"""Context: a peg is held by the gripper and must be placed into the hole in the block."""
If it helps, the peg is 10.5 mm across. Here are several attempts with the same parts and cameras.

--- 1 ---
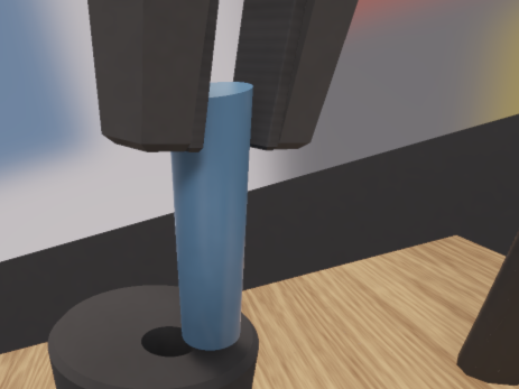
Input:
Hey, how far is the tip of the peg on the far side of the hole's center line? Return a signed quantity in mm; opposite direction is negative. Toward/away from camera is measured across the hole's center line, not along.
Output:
-1.7
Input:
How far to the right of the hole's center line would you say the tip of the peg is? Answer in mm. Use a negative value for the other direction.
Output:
7.6
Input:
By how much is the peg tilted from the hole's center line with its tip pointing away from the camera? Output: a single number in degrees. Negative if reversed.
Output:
4

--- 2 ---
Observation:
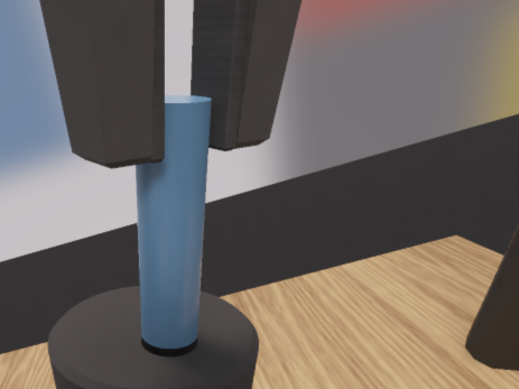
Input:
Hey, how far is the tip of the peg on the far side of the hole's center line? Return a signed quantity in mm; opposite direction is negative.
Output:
0.0
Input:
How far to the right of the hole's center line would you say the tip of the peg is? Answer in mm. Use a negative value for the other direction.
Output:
0.0
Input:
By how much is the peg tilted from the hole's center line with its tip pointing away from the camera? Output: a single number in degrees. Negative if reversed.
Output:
0

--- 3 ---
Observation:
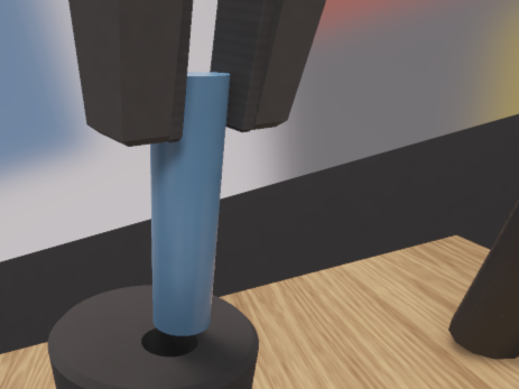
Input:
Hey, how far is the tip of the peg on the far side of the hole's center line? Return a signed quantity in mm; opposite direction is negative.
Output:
0.1
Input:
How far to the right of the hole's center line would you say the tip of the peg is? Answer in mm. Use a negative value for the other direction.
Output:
2.2
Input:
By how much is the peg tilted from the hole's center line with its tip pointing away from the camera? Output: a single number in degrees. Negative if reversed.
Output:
0

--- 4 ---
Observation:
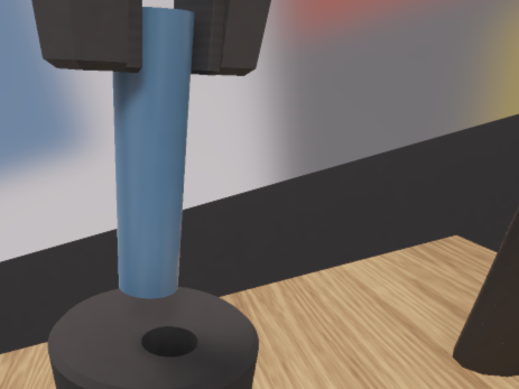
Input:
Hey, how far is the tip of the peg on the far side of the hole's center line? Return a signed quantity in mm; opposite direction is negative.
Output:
1.8
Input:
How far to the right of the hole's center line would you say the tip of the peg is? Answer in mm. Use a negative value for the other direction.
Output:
-3.8
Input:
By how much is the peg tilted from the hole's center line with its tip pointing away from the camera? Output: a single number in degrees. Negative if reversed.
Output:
-2

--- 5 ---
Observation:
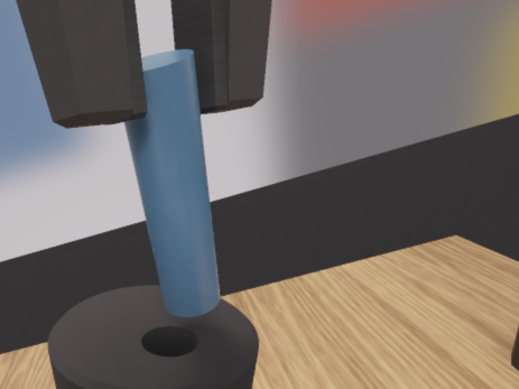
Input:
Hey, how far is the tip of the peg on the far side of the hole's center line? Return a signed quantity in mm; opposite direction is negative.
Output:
4.2
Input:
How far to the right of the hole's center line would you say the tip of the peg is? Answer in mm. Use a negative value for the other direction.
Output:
4.0
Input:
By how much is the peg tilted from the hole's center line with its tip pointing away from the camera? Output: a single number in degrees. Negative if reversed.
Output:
7

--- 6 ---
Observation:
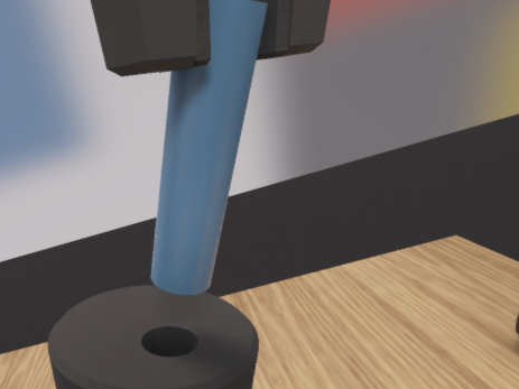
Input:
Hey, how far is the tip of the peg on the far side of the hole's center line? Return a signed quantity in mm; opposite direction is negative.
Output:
1.4
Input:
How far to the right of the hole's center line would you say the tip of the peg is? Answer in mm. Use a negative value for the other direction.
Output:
1.8
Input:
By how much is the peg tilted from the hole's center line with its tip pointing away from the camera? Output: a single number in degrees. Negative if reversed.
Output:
3

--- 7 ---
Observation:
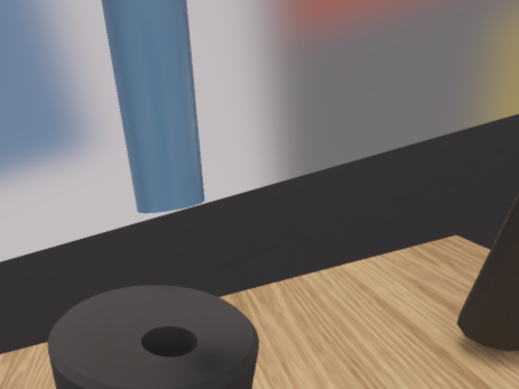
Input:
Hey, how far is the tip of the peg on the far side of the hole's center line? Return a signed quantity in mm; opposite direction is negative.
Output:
0.0
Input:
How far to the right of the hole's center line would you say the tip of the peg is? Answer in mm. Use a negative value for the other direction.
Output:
0.0
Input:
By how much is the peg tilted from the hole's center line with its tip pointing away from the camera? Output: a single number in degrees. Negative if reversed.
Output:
-8

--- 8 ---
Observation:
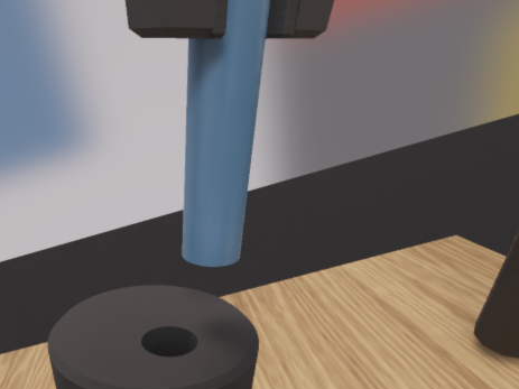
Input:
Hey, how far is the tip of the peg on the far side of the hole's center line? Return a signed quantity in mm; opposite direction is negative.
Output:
7.6
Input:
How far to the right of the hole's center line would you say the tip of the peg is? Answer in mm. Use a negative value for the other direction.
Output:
7.0
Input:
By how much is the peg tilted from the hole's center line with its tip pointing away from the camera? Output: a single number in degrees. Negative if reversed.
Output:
0
